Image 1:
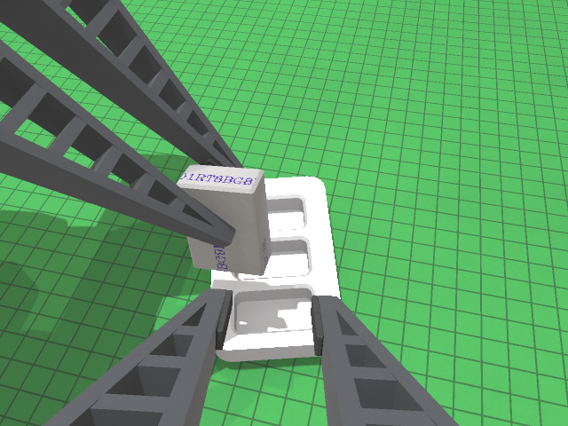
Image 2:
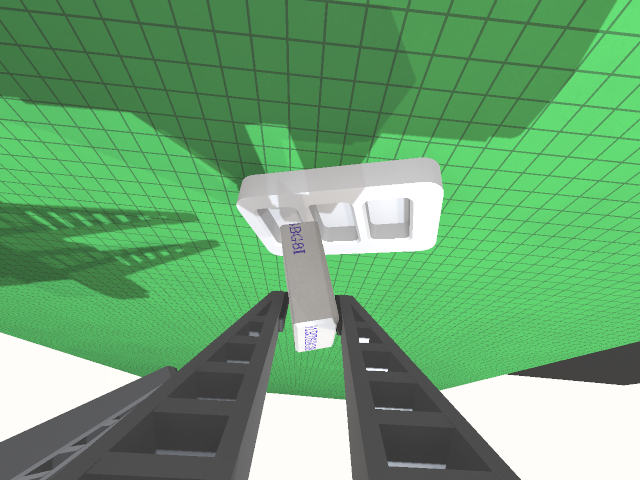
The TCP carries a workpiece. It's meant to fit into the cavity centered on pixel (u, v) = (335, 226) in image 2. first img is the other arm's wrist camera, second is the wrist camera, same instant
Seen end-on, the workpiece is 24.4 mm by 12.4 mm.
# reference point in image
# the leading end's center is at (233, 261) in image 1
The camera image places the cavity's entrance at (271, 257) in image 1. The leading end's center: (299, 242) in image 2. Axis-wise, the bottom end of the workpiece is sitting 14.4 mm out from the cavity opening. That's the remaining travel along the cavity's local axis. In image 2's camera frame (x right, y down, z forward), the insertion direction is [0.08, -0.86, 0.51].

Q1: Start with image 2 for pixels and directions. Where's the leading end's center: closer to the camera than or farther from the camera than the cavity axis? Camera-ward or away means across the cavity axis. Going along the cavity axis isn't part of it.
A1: Closer
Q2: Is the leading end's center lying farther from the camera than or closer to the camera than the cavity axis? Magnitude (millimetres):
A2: 9.3 mm closer
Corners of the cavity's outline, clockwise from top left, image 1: (234, 242), (306, 237), (310, 273), (234, 277)
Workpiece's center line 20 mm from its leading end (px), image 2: (308, 293)
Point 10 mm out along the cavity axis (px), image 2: (333, 247)
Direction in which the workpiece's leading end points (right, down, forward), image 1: [0.06, 0.79, 0.60]
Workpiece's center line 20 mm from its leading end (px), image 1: (225, 214)
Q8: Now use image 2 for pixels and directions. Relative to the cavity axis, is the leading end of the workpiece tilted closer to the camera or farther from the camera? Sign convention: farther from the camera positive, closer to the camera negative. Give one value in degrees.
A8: 5
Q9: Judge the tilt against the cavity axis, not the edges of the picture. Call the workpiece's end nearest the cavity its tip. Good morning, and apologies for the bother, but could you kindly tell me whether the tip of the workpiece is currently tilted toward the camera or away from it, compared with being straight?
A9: Away
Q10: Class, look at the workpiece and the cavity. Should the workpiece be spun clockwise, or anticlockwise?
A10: anticlockwise
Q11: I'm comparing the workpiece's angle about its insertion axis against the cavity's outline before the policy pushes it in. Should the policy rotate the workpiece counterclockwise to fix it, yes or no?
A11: Yes.
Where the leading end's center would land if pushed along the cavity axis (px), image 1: (238, 282)
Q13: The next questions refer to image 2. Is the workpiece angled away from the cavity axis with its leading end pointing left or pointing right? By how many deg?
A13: 14° left
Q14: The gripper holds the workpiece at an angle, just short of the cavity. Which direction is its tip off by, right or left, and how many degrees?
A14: Left, 14 degrees
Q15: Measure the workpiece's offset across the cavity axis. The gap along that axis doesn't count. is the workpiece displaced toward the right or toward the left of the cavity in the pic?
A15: toward the left
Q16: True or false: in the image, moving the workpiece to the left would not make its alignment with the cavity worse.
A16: False
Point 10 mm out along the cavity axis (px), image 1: (269, 242)
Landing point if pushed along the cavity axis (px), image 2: (303, 209)
